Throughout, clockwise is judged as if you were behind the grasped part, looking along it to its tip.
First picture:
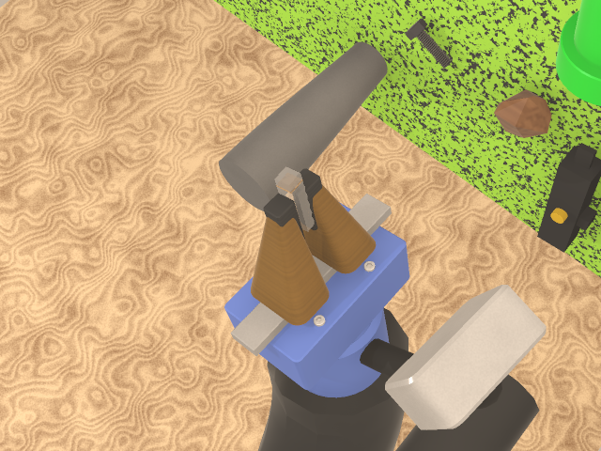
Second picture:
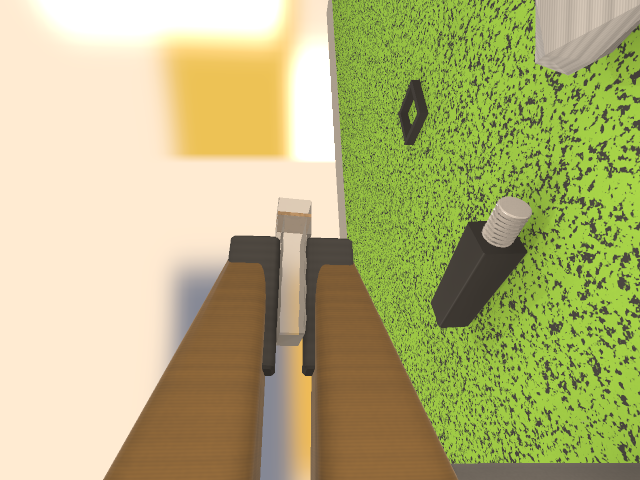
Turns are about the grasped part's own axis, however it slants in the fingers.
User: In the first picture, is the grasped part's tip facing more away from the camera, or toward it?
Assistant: toward
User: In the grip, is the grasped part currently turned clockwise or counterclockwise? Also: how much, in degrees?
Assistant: 5° clockwise
